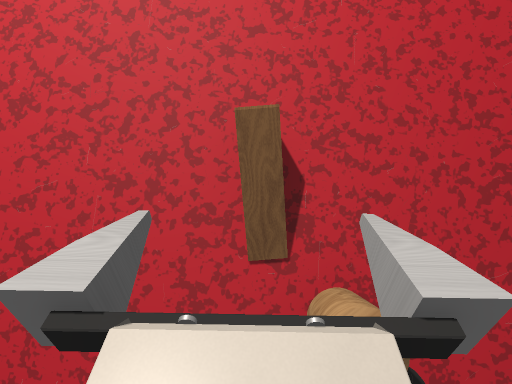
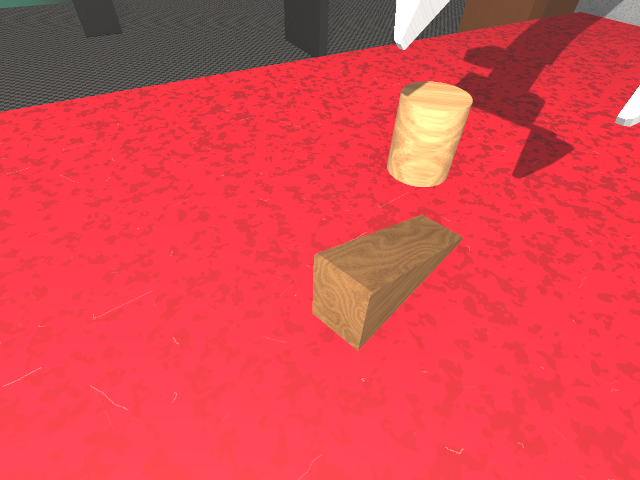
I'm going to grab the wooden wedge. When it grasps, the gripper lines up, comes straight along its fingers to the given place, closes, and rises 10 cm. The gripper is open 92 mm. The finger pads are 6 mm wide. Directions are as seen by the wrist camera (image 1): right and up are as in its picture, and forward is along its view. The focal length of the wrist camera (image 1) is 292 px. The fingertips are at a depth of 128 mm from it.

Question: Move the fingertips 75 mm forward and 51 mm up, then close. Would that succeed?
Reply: No

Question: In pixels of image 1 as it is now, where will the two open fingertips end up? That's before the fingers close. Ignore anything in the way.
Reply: (190, 133) and (322, 135)

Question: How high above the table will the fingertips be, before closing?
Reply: 40 mm

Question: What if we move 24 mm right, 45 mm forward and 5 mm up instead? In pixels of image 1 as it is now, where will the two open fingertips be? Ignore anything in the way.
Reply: (218, 201) and (373, 203)

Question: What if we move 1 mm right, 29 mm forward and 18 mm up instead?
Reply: (171, 177) and (342, 179)

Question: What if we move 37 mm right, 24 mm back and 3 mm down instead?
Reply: (230, 228) and (491, 231)

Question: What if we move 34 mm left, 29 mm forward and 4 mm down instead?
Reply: (107, 217) and (277, 219)
